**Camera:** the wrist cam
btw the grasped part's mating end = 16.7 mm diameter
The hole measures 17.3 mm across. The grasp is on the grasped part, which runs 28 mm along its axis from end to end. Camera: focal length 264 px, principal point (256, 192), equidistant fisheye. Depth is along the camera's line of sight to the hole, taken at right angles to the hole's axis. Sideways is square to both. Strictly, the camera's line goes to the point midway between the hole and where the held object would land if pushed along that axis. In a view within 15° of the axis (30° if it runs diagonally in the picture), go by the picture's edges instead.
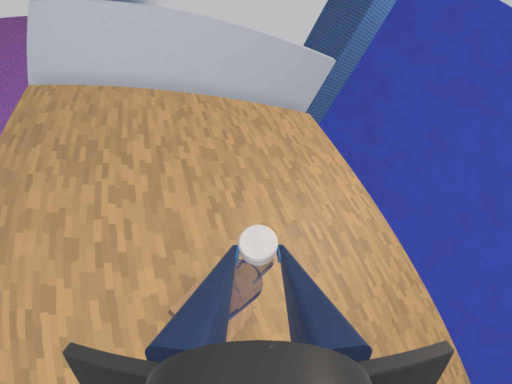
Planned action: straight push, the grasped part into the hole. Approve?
No. Tilt the grasped part's rear end 12.0° right and 22.7° to the far side, pivoting on its bottom. Shift the grasped part 2 mm right and 5 mm to the far side. Then guide it straight in.

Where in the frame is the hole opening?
(261, 257)

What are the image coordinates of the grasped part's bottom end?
(258, 257)

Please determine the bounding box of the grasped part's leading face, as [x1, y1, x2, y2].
[248, 248, 267, 266]

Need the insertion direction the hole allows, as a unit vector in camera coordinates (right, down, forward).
[-0.38, 0.65, 0.66]

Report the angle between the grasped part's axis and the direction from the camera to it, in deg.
19.0°

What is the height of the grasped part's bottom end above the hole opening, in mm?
4 mm

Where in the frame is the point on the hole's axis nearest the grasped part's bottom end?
(263, 254)

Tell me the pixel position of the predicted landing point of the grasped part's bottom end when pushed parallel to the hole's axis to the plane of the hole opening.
(255, 260)

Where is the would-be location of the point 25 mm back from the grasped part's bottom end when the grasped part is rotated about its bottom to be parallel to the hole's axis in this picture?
(274, 238)
